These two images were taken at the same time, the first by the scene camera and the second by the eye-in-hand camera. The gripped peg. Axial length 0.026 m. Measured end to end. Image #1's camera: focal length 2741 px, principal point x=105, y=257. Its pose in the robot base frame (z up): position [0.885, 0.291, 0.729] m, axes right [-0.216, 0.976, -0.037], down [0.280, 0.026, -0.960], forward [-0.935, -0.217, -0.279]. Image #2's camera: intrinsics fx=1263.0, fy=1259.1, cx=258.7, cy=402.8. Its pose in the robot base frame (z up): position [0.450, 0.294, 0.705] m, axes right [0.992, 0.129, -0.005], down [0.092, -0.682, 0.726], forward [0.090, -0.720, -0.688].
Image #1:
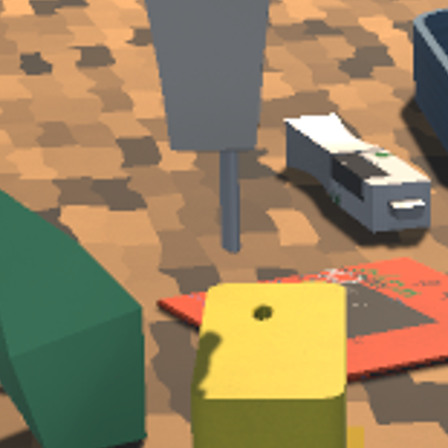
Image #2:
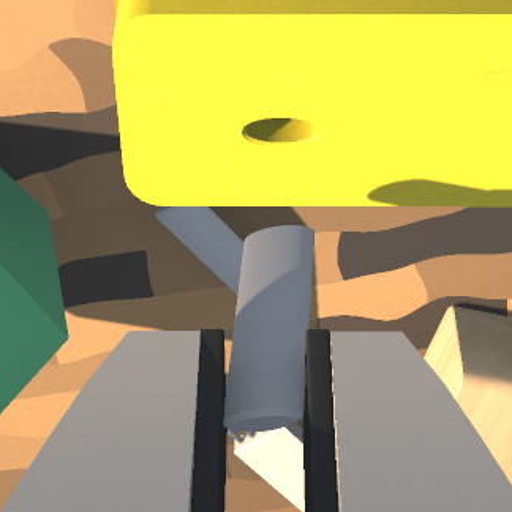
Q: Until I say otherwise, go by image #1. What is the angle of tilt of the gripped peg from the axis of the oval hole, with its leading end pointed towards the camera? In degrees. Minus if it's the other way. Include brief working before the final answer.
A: Leading end at x=231, y=249
10 mm back along its center line: x=229, y=189
If it were straight, that would be at x=229, y=190
The difference has a component of 1.0 px further from the camera
At about 1.58 px/mm, that's 1.0 / 1.58 = 0.6 mm
Its rear end leans asin(0.6 / 10) = 3° that way, so its leading end points nearer to the camera
So: +3
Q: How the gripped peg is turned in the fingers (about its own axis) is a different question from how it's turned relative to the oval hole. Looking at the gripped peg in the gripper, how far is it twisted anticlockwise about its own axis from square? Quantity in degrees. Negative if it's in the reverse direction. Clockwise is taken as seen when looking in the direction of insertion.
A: +14
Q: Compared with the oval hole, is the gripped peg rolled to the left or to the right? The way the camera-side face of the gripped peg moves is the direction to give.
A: right
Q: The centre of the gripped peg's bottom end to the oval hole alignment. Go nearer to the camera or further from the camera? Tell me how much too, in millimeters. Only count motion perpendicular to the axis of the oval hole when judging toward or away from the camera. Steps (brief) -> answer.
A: Image #1: leading end at x=231, y=249, oval hole at x=262, y=312
Image #2: leading end at x=279, y=234, oval hole at x=280, y=132
Let g be the gap along the axis, d the offset away from image #1's camera, and s the offset to the right in image #1
s ≈ -4.9 mm
In image #1 it looks 10.4 mm out along the axis: 0.95 g + 0.3 d = 10.4
In image #2 it looks -0.2 mm across the axis (right is positive): -1.0 d - 0.02 s = -0.2
Solving: g = 10.9 mm, d = 0.3 mm
So: nearer, 0.3 mm
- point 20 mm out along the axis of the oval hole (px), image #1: x=259, y=194
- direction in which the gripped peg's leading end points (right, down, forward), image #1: [0.03, 0.98, 0.22]
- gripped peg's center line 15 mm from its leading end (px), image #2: x=270, y=336
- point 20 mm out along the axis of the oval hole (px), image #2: x=282, y=255
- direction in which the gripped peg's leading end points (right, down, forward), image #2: [0.07, -0.73, 0.68]
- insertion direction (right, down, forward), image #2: [0.00, -0.73, 0.69]
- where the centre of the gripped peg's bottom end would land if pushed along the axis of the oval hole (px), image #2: x=279, y=170
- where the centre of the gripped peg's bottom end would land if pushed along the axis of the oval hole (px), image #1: x=232, y=312
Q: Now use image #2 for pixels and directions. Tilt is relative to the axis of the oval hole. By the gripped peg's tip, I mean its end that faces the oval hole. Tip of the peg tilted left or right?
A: Right
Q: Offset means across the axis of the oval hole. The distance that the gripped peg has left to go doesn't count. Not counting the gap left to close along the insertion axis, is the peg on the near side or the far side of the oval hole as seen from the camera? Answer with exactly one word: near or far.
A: far
